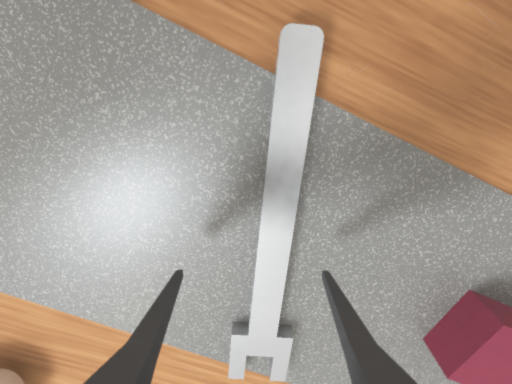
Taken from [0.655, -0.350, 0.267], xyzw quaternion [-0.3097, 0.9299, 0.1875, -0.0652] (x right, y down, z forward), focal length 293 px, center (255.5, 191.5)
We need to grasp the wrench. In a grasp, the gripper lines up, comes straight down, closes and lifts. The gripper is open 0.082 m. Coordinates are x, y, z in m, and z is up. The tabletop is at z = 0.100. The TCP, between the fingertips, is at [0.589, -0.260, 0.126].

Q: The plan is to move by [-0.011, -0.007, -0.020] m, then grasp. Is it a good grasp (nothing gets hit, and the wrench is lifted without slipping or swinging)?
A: Yes

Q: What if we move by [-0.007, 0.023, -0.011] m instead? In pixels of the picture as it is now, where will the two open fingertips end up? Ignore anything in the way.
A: [178, 290] and [303, 291]

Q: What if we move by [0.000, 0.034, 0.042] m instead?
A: [128, 372] and [294, 373]

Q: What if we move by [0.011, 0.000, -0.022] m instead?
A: [176, 242] and [302, 243]

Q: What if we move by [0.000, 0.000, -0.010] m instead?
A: [187, 262] and [318, 263]
